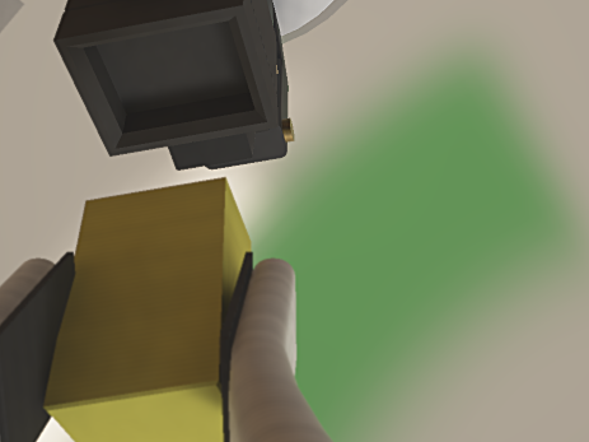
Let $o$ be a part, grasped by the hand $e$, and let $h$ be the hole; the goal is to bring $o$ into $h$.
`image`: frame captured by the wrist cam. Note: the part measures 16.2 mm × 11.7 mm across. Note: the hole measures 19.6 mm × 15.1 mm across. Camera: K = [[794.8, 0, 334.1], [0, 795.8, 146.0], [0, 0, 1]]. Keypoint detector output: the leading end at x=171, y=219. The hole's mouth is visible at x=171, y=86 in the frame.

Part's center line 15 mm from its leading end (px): x=160, y=330
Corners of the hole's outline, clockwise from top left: x=81, y=53, x=227, y=26, x=255, y=116, x=121, y=139
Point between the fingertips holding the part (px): x=163, y=309
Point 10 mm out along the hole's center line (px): x=164, y=133
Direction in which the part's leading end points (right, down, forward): [-0.07, -0.70, 0.72]
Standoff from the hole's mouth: 22 mm
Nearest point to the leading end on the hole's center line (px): x=154, y=202
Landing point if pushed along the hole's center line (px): x=185, y=103

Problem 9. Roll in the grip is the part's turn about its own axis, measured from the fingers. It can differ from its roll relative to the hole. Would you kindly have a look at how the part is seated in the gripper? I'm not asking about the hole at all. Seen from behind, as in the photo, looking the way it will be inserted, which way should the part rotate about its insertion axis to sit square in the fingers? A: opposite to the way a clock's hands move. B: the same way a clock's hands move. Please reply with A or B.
B

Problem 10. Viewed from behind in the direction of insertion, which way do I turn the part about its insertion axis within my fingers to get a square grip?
Clockwise

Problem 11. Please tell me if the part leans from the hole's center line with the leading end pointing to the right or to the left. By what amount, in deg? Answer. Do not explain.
1° left

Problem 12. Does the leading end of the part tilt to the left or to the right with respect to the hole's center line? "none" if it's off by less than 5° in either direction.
none

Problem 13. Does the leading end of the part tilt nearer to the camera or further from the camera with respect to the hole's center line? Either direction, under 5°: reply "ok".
ok

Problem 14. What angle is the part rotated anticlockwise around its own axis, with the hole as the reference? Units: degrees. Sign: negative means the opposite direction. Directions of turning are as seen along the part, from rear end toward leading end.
0

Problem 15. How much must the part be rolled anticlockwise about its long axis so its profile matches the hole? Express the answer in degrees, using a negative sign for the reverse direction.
0

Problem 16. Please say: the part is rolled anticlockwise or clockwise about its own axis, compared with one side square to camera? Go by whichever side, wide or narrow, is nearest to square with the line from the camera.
Anticlockwise

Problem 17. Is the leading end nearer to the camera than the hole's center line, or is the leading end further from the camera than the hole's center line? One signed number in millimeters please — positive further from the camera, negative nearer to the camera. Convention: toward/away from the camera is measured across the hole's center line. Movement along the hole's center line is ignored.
3

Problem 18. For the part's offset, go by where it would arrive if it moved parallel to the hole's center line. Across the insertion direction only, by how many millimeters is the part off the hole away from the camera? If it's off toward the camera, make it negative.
+3 mm
